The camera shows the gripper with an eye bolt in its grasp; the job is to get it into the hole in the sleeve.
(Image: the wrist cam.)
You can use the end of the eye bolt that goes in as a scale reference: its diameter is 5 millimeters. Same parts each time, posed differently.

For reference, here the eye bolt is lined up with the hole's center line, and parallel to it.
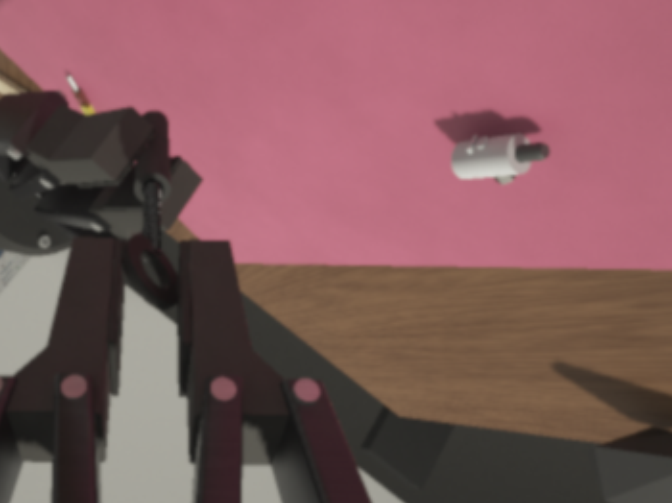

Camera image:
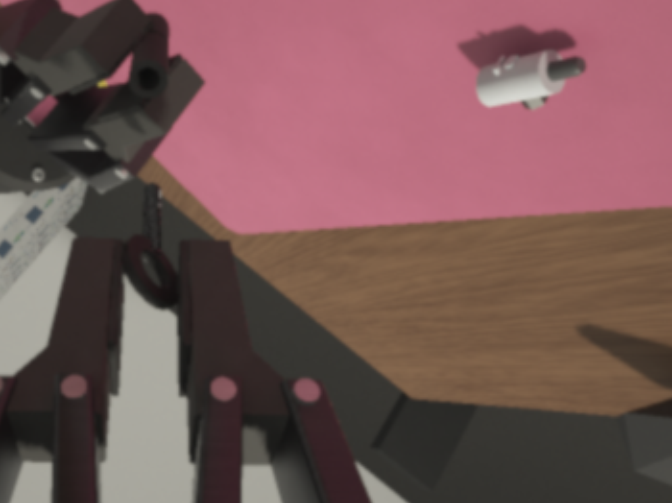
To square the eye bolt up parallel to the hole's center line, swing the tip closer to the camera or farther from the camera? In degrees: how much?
0°

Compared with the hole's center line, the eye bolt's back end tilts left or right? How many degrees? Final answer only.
Right, 1°
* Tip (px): (152,189)
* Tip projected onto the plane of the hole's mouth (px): (152,184)

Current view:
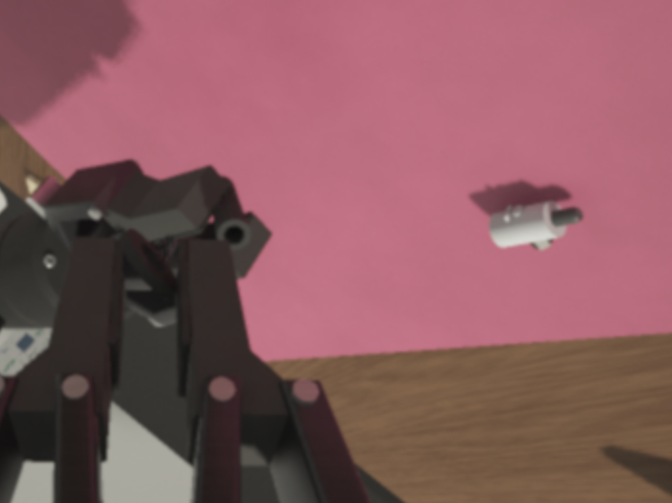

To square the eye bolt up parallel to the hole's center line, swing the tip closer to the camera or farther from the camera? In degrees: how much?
Closer, 19°

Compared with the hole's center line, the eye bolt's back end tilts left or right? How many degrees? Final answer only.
Left, 5°
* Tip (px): (169,243)
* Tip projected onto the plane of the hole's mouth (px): (168,230)

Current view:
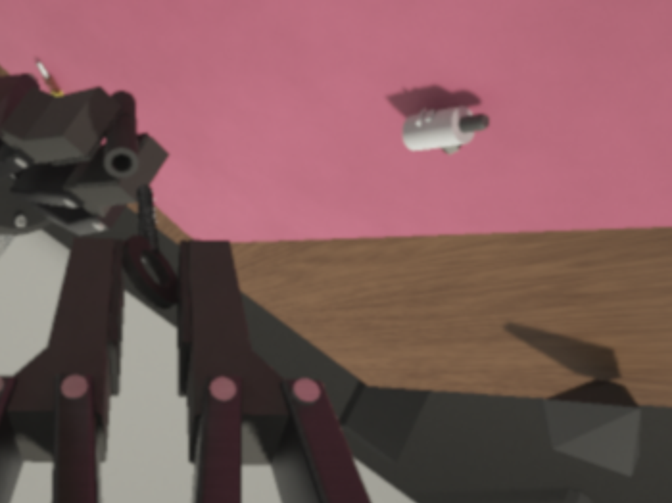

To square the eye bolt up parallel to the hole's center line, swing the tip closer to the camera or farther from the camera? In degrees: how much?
Closer, 2°

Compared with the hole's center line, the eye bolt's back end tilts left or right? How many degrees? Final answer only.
Right, 1°
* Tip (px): (144,191)
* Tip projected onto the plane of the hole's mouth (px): (143,164)

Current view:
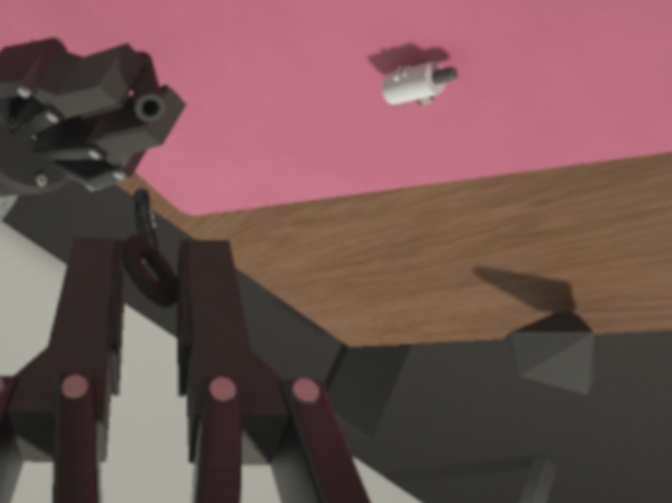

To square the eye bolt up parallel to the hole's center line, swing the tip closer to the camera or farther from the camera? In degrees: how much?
Closer, 5°

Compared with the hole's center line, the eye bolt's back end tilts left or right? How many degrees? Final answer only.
Left, 1°
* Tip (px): (141,195)
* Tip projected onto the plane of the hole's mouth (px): (129,116)

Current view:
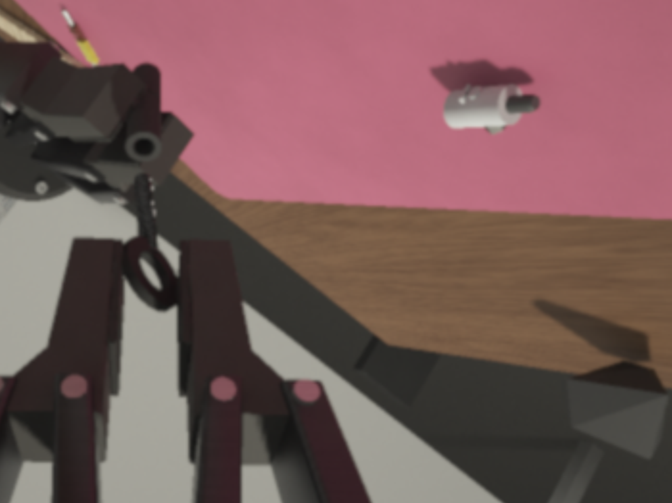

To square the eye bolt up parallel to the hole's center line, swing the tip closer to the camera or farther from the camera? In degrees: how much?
Closer, 1°

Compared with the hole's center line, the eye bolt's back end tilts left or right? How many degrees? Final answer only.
Right, 4°
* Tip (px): (142,179)
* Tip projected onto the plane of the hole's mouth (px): (143,155)

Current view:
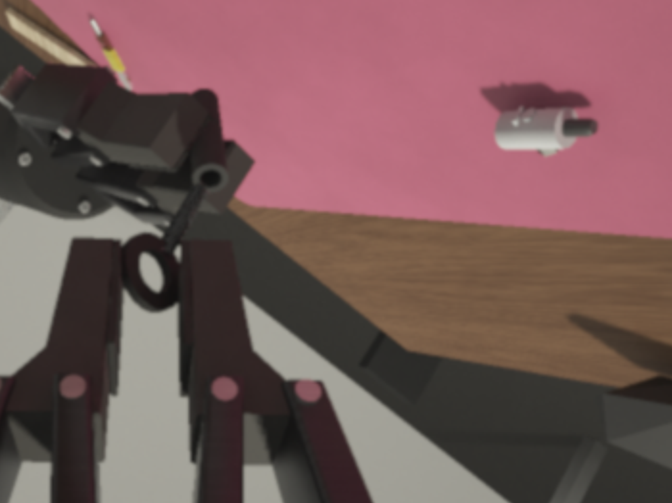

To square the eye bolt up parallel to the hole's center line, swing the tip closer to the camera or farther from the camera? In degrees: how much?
Closer, 8°

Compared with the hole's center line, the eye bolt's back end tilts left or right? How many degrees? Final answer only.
Left, 20°
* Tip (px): (199,190)
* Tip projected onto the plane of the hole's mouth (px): (198,176)

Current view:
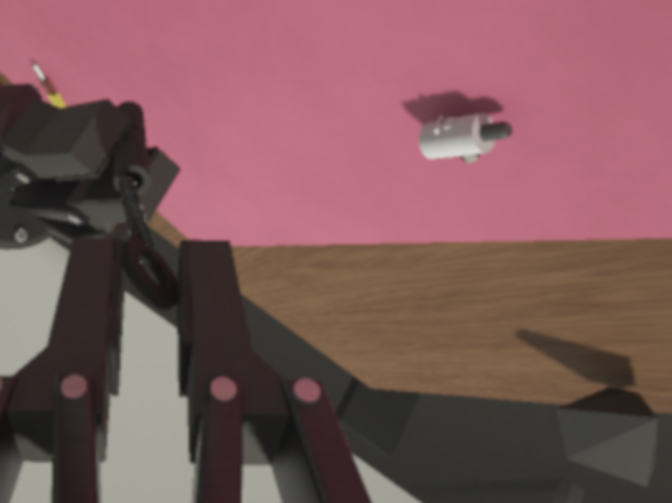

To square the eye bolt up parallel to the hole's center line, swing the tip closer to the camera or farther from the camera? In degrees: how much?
Farther, 3°

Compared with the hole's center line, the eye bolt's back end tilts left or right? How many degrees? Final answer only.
Right, 8°
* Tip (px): (126,182)
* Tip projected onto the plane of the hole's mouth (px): (125,177)
